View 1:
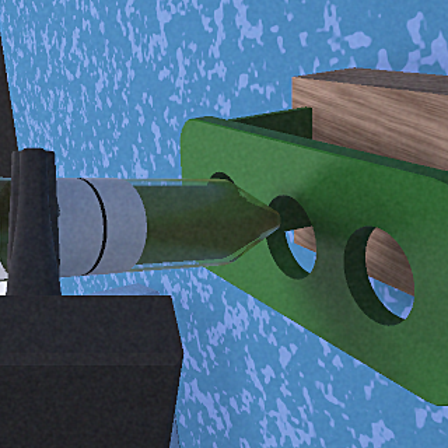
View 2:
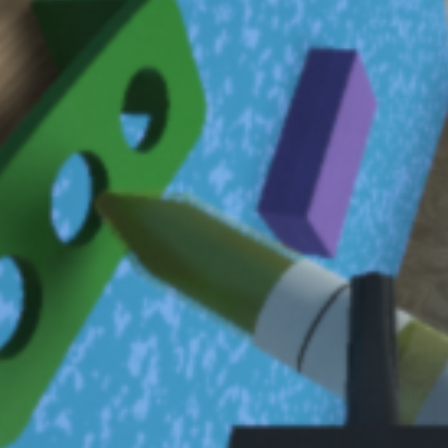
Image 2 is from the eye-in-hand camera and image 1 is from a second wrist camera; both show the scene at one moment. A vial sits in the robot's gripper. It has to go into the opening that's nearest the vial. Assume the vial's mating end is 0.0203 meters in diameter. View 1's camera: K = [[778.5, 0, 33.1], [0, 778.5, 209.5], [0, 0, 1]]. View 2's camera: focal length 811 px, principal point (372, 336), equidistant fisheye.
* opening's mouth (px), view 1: (289, 237)
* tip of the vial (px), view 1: (272, 220)
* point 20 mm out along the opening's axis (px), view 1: (216, 252)
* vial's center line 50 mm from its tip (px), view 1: (111, 225)
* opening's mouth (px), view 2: (82, 198)
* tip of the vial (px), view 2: (103, 200)
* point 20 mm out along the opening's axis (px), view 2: (159, 208)
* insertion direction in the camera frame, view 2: [-0.95, -0.18, 0.25]
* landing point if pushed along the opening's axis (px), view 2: (96, 199)
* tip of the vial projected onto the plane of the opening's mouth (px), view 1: (280, 218)
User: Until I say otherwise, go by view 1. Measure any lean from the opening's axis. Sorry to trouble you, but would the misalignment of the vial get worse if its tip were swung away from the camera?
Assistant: Yes
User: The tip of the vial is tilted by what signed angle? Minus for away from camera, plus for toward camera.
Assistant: -17.9°
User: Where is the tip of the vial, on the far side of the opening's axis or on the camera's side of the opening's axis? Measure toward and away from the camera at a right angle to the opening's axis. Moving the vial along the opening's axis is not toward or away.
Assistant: far side
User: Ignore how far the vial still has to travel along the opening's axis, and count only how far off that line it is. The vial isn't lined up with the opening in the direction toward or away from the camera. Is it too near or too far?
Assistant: Too far
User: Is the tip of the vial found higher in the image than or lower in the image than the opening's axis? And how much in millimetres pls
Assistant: higher, 4.9 mm
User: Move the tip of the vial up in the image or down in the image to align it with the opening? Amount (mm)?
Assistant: down, 4.9 mm
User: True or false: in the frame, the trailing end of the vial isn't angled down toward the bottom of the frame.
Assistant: True
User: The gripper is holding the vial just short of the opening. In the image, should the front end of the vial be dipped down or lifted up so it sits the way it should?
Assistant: up
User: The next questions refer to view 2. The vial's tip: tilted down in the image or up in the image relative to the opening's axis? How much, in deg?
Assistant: up, 18.9°
